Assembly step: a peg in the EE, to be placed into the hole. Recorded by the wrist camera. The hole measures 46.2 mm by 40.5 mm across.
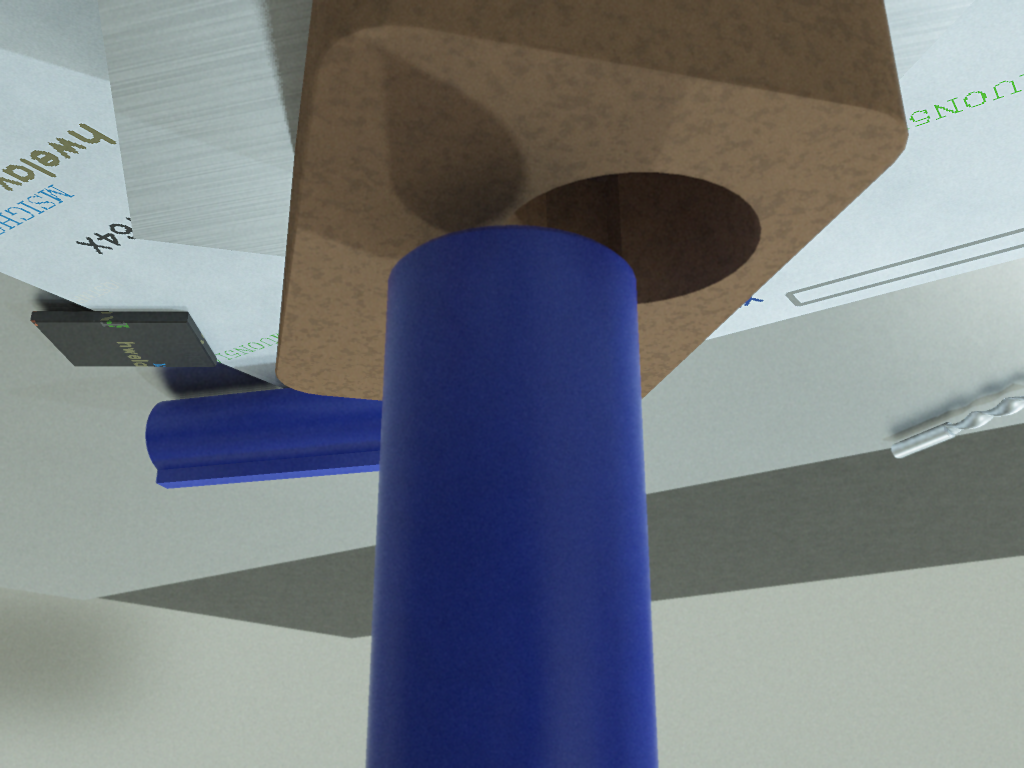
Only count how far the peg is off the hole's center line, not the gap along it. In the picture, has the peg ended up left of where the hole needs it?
Yes
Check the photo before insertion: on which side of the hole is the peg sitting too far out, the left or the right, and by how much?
The left, 17.4 mm
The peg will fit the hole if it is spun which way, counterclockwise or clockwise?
clockwise
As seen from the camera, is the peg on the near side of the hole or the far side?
near
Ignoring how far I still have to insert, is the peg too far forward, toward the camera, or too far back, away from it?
It's too far forward.
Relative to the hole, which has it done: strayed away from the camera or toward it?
toward
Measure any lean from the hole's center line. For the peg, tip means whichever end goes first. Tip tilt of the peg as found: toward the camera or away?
As found, the tip is tilted 2° toward the camera.
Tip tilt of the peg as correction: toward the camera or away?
As correction, the tip should be tilted 2° away from the camera.
